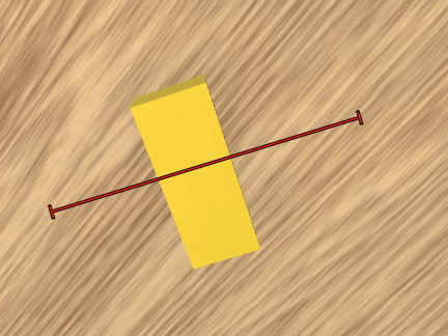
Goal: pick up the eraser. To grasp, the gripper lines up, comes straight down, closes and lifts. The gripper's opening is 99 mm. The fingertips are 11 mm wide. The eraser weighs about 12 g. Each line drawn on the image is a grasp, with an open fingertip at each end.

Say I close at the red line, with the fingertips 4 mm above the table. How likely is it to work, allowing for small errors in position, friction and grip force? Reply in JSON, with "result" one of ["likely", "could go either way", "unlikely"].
{"result": "likely"}
